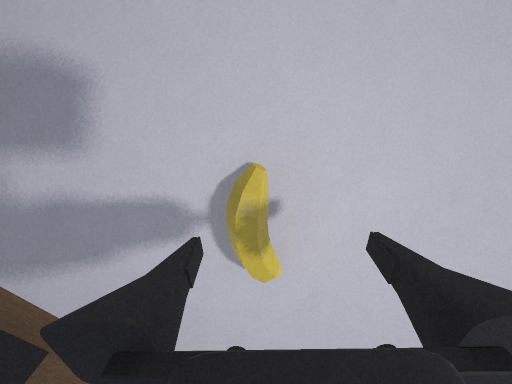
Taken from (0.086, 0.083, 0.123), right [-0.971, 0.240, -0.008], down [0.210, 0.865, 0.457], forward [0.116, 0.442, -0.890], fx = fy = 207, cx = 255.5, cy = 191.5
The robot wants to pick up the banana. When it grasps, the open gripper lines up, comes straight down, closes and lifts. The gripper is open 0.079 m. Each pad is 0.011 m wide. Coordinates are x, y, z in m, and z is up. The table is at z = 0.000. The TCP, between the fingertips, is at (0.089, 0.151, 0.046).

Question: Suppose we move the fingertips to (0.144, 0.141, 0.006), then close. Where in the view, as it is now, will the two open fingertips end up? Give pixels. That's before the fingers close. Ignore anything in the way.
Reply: (133, 207) and (251, 203)

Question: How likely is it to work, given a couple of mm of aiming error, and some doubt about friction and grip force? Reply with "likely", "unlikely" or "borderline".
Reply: unlikely
